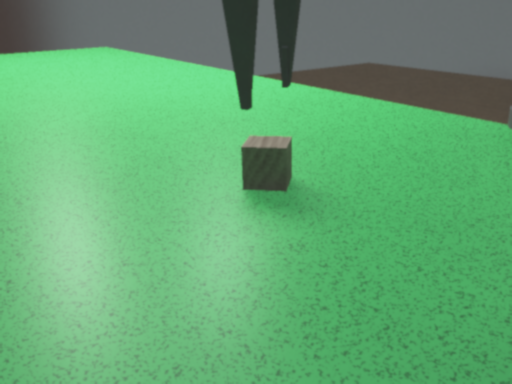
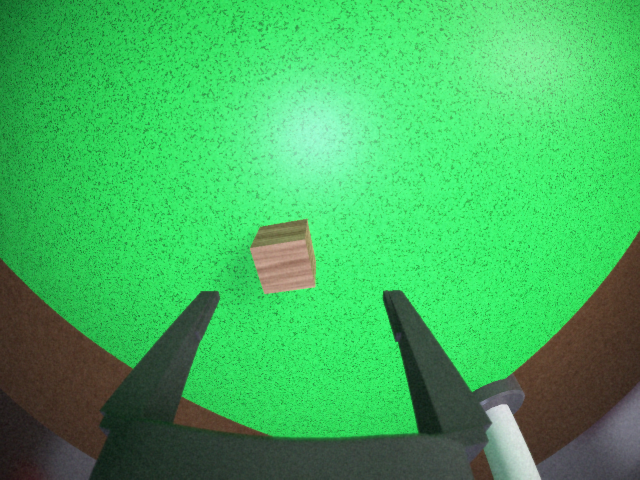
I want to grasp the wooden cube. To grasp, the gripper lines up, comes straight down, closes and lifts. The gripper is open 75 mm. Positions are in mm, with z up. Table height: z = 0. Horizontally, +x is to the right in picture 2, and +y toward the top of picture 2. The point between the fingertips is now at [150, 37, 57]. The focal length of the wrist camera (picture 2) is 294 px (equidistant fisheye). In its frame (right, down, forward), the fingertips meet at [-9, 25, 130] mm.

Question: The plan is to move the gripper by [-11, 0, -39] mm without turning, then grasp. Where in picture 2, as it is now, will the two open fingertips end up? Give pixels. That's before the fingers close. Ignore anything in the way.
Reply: [220, 255] and [349, 254]

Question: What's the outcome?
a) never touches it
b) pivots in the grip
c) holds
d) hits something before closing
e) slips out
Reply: c
